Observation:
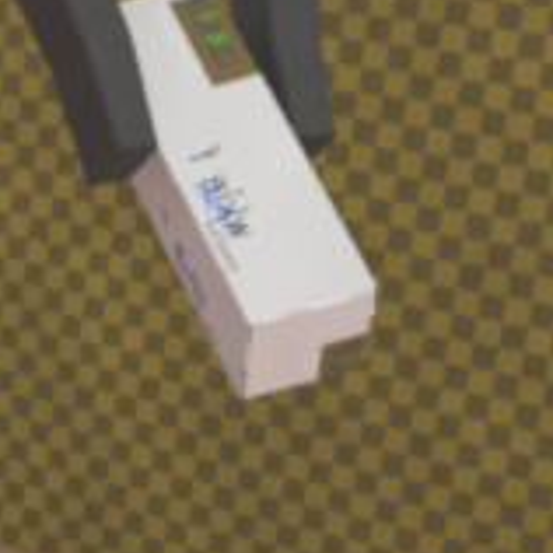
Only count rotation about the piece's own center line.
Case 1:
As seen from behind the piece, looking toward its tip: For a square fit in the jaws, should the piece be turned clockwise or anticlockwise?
anticlockwise

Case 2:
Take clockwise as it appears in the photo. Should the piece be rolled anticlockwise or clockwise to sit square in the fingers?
clockwise

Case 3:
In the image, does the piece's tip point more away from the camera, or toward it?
toward

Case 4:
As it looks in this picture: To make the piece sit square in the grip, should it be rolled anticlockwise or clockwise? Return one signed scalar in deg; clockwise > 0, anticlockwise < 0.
+17.7

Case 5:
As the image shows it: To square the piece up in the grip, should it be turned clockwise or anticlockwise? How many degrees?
clockwise, 17.7°
